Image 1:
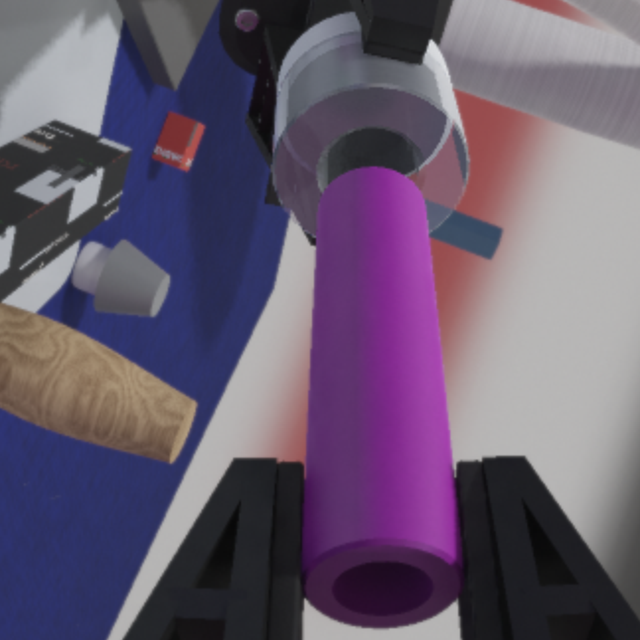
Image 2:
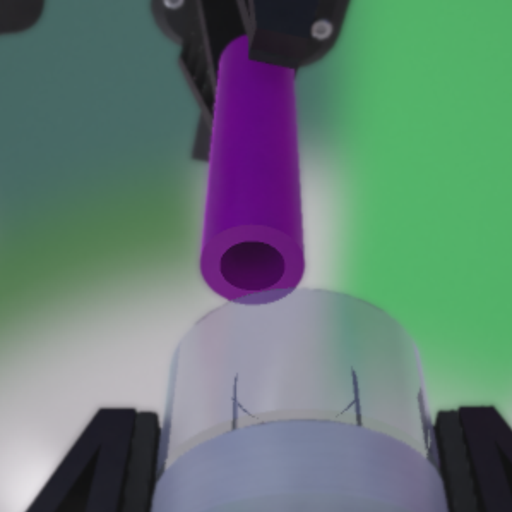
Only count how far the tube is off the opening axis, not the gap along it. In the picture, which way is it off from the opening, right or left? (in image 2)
left
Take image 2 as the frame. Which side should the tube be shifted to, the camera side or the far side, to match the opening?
The far side, 2.0 mm.
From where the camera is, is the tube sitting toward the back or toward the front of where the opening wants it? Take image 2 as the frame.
front
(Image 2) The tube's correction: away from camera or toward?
Away from the camera.
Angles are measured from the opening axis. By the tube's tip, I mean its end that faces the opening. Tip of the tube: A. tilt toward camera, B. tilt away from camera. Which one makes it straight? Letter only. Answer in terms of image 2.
A
